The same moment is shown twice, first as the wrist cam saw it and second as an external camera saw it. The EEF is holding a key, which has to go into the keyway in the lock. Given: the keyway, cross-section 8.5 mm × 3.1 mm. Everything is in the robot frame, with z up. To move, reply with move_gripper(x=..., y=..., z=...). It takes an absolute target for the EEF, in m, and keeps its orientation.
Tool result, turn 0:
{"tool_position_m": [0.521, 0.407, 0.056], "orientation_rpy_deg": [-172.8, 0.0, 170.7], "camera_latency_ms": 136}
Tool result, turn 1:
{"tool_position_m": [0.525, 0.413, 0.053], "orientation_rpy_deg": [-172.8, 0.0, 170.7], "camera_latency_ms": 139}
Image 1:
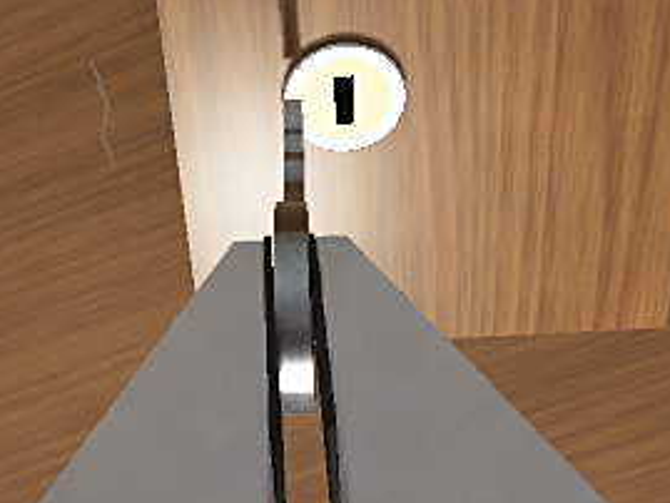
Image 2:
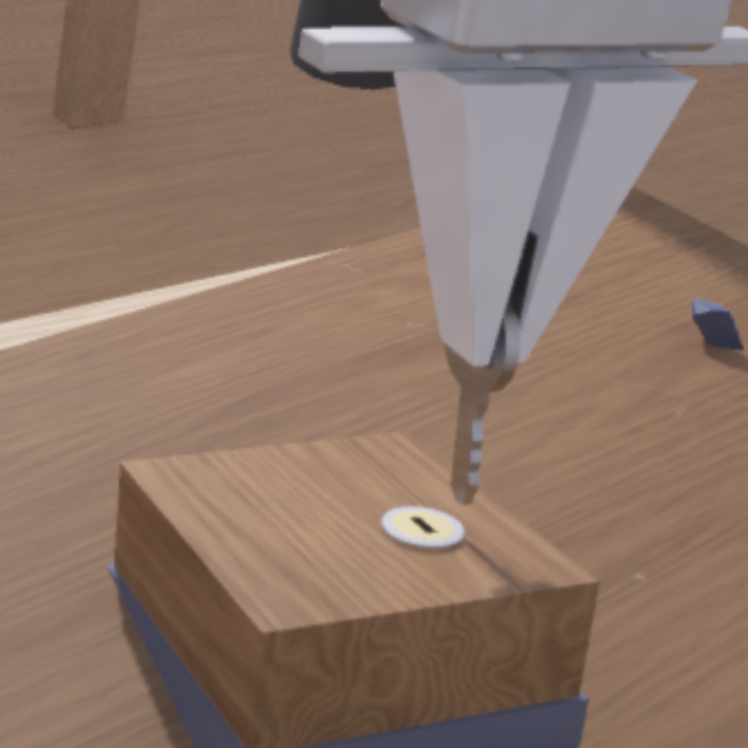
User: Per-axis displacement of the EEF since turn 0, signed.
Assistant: [0.004, 0.006, -0.003]
